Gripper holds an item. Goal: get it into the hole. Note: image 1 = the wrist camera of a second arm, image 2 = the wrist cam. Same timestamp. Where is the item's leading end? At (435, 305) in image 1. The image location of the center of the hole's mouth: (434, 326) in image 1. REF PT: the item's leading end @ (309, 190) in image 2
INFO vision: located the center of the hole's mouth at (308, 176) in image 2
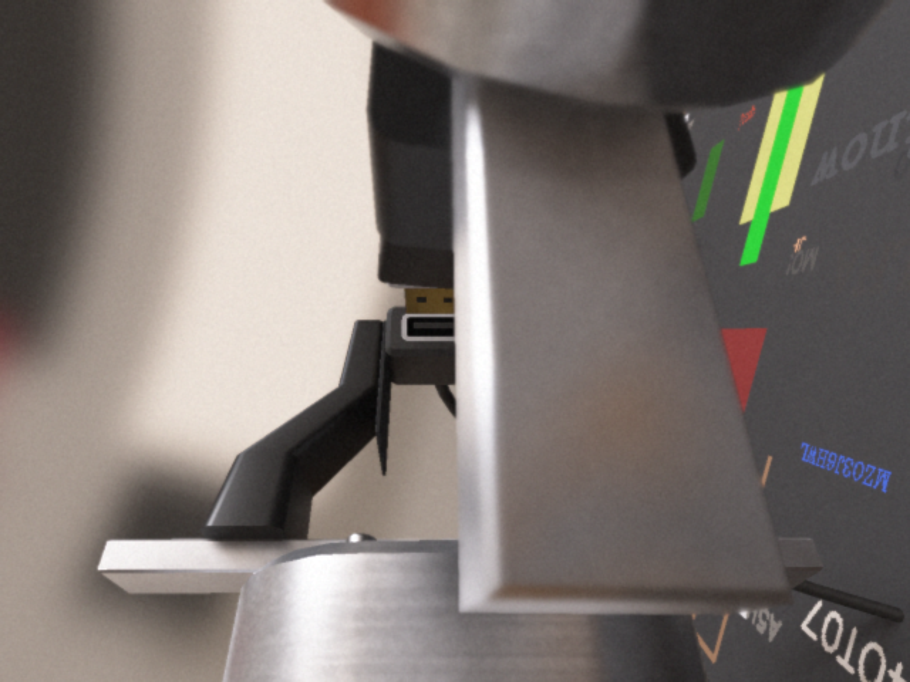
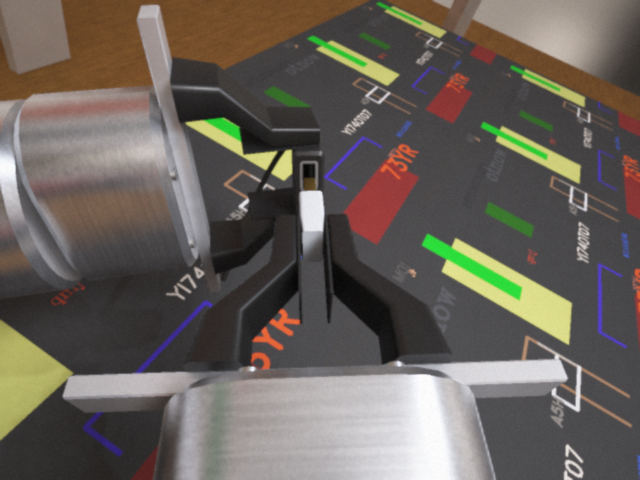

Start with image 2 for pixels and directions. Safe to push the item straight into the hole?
Yes. It's lined up and straight, so slide it straight in.
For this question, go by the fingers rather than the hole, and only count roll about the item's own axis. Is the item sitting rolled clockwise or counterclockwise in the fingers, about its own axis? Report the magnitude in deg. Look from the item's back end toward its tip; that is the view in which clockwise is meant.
0°
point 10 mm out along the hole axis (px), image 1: (434, 302)
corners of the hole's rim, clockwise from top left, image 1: (406, 317), (462, 317), (463, 336), (406, 336)
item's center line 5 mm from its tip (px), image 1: (434, 292)
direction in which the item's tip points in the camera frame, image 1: [-0.01, 0.49, 0.87]
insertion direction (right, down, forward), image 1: [-0.01, 0.49, 0.87]
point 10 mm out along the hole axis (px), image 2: (309, 191)
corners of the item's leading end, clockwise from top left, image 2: (303, 177), (315, 177), (314, 202), (303, 202)
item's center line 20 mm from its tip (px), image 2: (311, 224)
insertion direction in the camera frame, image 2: [-0.04, -0.70, 0.72]
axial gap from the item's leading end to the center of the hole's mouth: 0.009 m
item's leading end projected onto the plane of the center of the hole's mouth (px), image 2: (308, 176)
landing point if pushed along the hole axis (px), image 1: (435, 327)
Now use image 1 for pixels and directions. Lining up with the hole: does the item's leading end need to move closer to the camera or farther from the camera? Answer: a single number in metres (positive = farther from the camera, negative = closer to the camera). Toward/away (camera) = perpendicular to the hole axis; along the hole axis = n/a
0.000
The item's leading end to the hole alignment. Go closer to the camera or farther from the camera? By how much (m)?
0.000 m
